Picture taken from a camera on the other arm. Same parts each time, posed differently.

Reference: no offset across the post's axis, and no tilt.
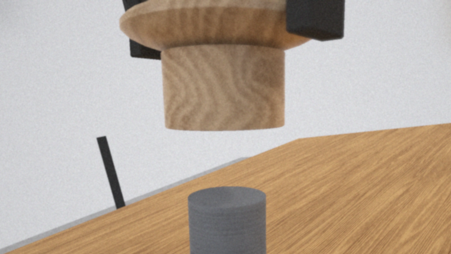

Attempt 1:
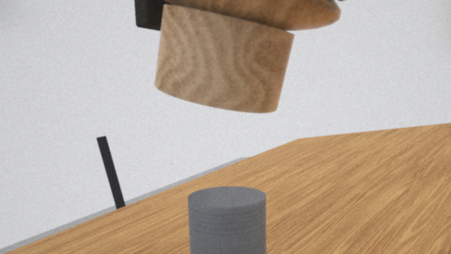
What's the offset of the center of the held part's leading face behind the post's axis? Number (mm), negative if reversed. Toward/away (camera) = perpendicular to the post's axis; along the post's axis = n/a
-2.2
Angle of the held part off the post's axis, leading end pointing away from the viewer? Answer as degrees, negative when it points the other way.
10
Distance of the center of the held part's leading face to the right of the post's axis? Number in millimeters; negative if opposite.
-2.3
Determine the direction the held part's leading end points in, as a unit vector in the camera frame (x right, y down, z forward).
[-0.21, 0.93, 0.32]
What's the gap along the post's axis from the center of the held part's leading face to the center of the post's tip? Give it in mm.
31.2 mm

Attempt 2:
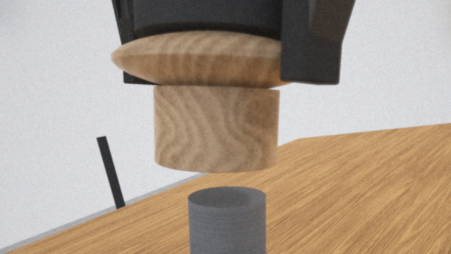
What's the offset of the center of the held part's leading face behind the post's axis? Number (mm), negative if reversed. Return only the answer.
-3.5
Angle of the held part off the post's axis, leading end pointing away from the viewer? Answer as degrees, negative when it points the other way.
0
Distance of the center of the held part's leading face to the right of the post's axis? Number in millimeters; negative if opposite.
-2.9
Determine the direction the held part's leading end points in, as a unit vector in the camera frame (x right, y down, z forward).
[-0.03, 0.98, 0.17]
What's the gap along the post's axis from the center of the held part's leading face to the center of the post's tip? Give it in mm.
12.1 mm

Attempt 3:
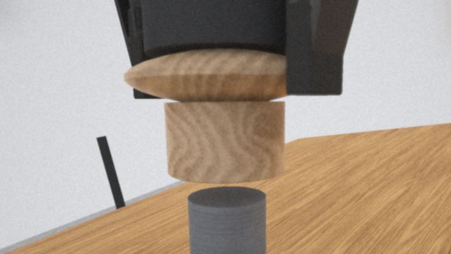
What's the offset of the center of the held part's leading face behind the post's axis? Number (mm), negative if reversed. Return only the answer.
0.1
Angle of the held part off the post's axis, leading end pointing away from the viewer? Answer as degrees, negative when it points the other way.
0
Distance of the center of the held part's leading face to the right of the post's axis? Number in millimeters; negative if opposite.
0.1
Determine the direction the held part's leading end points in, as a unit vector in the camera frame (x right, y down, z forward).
[0.01, 0.99, 0.17]
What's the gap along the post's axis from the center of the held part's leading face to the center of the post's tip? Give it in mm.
8.3 mm
